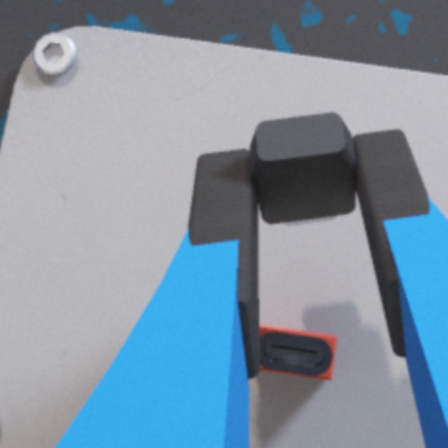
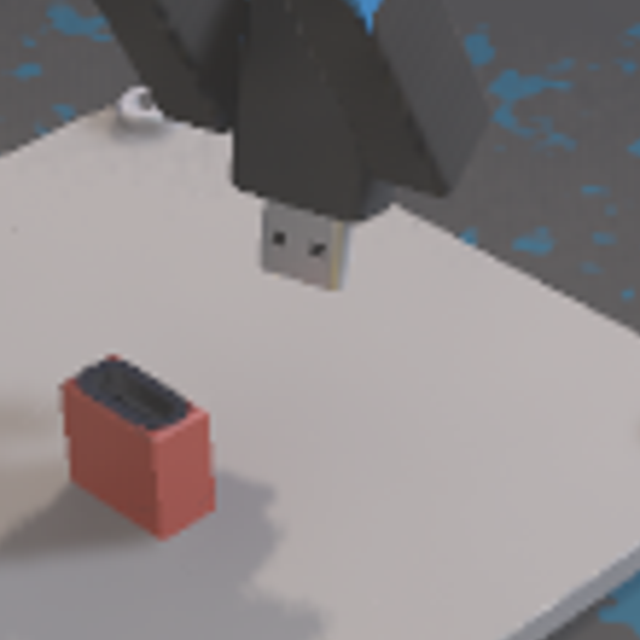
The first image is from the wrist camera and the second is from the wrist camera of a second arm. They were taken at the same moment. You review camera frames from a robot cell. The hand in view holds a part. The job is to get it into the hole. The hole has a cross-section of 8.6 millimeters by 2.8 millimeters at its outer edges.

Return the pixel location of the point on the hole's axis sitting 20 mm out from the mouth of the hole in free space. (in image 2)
(110, 180)

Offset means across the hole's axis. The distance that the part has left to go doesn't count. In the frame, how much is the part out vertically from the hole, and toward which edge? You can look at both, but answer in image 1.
18.7 mm, toward the top edge

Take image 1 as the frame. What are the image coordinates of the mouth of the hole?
(293, 353)

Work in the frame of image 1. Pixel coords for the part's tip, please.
(309, 215)

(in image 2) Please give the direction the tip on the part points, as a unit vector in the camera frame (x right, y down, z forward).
[-0.11, 0.94, 0.33]

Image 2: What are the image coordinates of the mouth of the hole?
(132, 394)

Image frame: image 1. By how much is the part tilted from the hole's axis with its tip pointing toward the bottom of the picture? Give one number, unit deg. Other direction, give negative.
16

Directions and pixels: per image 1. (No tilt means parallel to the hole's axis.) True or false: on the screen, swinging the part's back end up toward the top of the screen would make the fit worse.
True

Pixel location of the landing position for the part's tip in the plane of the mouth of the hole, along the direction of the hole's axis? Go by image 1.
(309, 216)

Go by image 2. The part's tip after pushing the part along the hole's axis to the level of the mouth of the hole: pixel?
(303, 292)

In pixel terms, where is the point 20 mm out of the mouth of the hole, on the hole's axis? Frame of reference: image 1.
(290, 363)

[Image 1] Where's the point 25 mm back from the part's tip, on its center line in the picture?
(301, 147)

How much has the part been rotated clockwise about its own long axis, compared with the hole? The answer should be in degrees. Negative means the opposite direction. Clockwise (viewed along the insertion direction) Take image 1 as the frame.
-15

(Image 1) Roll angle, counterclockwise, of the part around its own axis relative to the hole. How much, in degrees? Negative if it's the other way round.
15

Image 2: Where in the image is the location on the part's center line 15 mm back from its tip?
(320, 104)

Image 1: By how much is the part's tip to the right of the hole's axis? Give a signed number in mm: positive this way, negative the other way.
2.0

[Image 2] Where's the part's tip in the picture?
(302, 278)

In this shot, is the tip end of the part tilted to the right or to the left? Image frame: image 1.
It's tilted to the right.

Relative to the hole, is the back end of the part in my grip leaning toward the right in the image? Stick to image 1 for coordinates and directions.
No
